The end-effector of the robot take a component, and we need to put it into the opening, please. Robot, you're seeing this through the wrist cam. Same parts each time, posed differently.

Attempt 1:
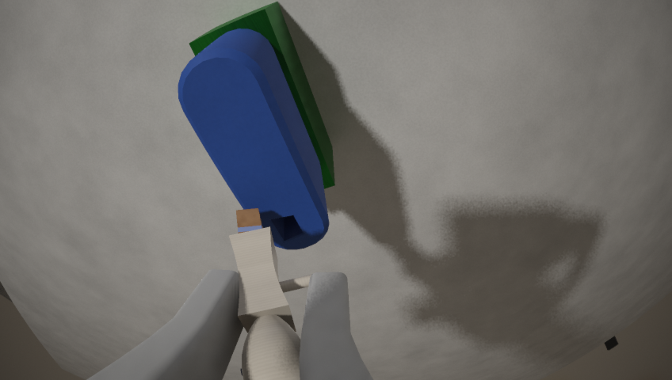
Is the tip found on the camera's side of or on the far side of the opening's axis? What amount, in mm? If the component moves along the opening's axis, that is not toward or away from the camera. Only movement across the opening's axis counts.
camera's side, 5.7 mm
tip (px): [249, 219]
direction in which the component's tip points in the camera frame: [-0.31, -0.60, 0.74]

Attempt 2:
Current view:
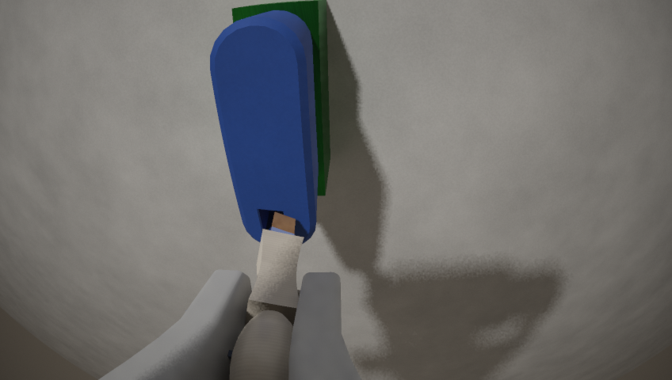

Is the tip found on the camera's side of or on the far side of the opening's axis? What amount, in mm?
camera's side, 0.7 mm

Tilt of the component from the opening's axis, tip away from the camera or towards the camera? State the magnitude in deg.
away, 6°
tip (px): [282, 226]
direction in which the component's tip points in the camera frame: [-0.06, -0.50, 0.86]
